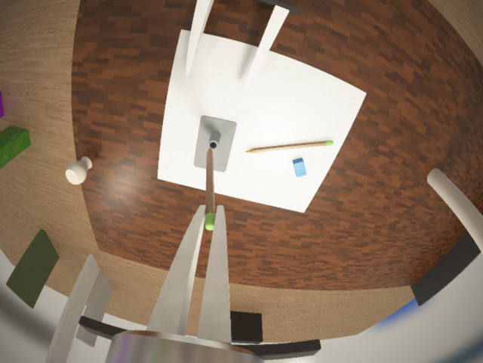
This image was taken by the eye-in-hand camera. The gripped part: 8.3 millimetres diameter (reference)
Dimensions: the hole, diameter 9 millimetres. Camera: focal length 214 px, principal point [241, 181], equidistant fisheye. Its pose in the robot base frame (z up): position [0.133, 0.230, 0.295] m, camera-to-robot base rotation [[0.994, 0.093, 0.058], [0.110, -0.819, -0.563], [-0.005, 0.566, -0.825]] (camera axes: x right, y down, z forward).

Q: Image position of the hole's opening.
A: [213, 145]
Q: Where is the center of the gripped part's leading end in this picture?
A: [210, 147]
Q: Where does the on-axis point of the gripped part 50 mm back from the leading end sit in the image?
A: [209, 167]
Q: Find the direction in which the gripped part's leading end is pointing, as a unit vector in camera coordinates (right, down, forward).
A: [-0.12, -0.57, 0.81]
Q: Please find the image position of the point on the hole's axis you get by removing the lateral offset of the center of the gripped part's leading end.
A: [212, 147]
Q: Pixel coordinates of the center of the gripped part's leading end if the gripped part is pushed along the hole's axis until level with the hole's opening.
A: [210, 145]
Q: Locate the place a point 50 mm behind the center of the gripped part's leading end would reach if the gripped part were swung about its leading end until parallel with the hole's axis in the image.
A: [204, 167]
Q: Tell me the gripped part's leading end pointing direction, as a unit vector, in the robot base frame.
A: [-0.13, -0.01, -0.99]
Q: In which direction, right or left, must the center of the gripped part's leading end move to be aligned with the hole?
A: Right
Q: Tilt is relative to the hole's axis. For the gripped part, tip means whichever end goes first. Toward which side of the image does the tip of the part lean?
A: Left
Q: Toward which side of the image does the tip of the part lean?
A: Left
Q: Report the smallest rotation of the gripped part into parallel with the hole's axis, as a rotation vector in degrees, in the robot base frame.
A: [0, -7, 0]
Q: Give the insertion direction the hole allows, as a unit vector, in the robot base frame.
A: [0.00, 0.00, -1.00]
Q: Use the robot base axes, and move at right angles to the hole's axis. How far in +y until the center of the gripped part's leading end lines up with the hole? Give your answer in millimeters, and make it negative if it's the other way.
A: +0.3
